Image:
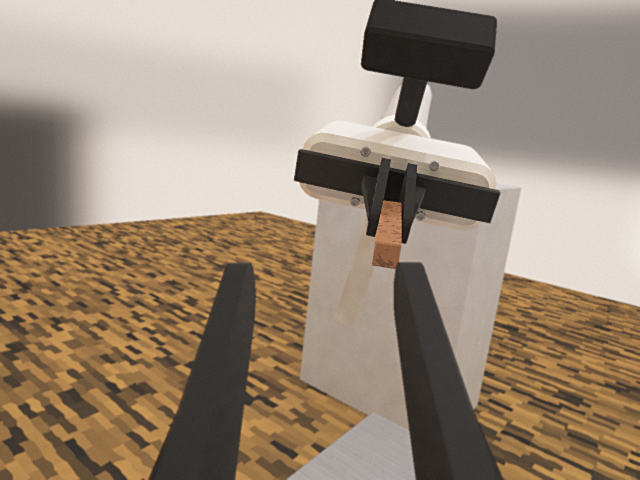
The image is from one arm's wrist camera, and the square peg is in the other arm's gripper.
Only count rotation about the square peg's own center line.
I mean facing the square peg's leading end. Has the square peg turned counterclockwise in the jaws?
yes

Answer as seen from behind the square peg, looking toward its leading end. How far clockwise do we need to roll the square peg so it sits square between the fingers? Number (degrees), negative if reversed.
-5

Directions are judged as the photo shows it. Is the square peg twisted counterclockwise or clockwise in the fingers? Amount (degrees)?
counterclockwise, 5°
